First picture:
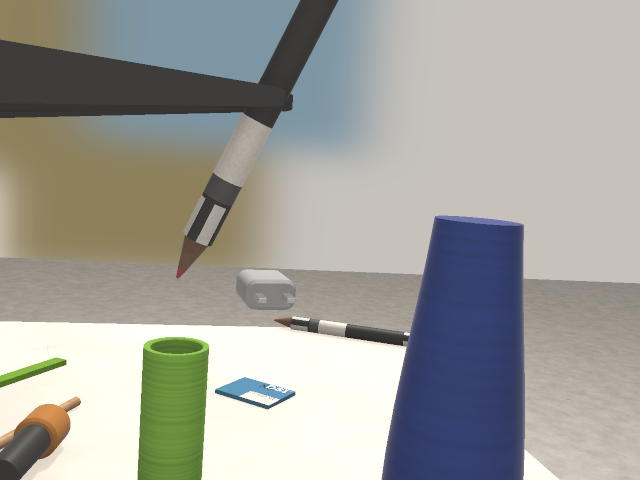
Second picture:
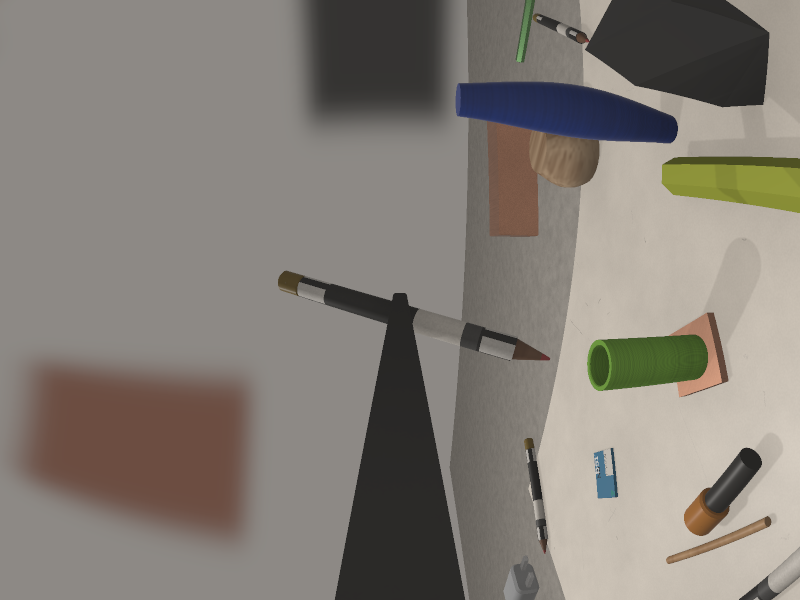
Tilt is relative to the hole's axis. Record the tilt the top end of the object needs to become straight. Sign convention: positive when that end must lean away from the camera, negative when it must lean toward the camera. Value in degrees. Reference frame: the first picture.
9°

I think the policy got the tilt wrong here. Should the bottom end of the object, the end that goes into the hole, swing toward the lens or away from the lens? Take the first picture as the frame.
toward

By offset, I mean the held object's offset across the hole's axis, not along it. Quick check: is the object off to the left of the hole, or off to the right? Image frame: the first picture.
It's off to the left.

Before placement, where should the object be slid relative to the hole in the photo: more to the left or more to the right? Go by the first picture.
It should be slid more to the right.

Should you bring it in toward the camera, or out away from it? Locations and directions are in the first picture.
Out away from it

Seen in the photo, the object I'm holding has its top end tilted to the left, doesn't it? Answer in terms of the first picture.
No

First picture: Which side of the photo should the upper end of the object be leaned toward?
The left.

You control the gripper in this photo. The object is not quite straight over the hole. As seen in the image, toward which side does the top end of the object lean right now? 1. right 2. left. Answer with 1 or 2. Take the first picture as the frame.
1
